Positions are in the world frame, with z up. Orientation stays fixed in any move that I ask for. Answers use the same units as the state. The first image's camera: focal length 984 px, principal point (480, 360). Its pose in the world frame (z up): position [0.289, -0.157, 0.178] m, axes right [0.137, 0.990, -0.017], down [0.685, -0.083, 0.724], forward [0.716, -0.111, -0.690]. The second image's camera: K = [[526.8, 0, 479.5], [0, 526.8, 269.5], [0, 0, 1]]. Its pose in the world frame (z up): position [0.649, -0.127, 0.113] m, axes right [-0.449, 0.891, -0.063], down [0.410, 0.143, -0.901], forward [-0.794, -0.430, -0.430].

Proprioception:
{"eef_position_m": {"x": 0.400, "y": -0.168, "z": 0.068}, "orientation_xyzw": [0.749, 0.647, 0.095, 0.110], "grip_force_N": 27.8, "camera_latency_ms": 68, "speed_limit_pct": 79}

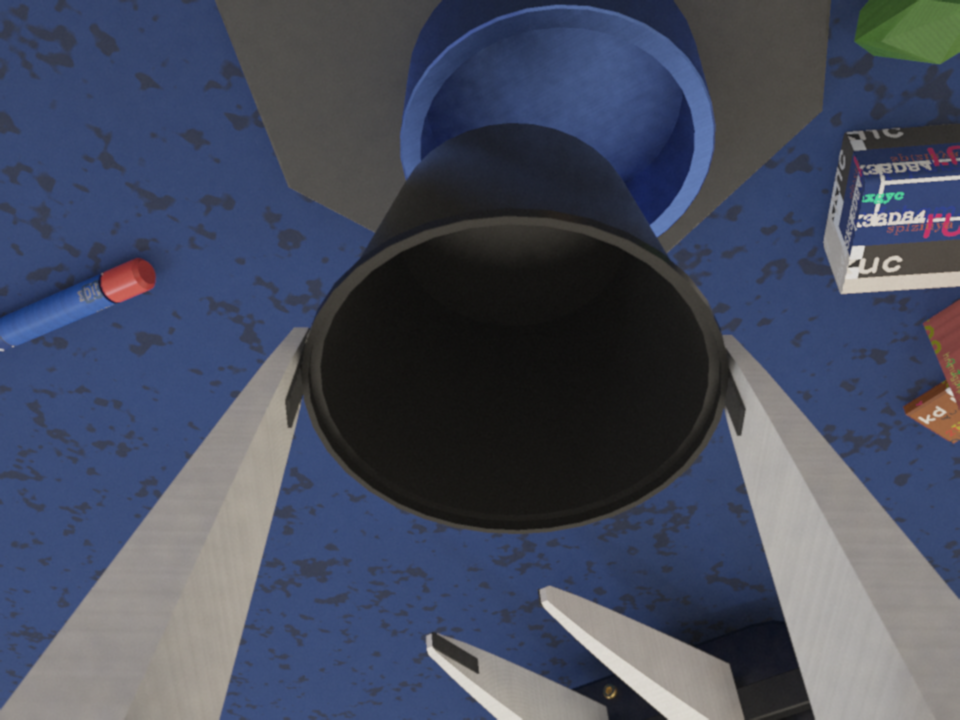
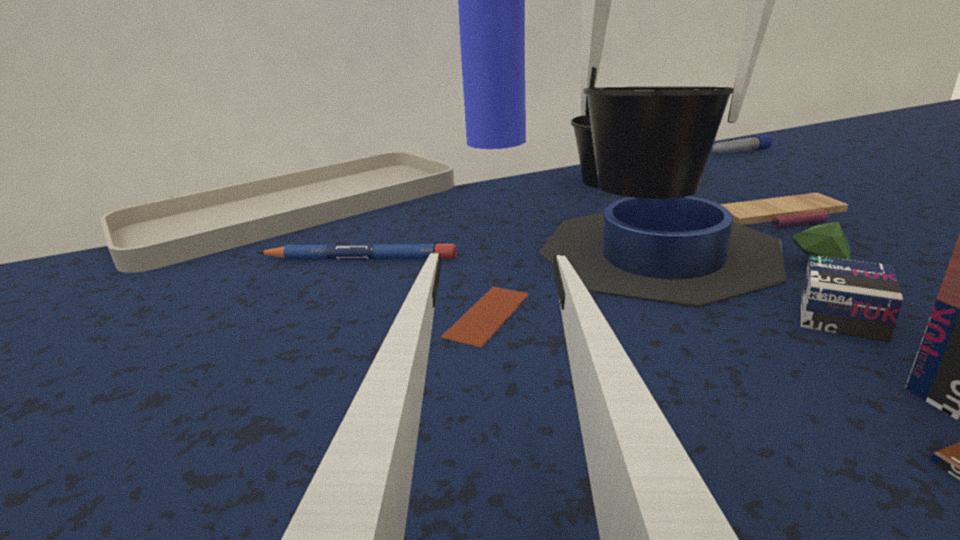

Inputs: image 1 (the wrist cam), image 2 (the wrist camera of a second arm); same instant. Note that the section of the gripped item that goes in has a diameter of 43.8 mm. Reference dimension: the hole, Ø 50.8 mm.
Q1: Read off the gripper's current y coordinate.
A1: -0.168

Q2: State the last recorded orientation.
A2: [0.749, 0.647, 0.095, 0.110]
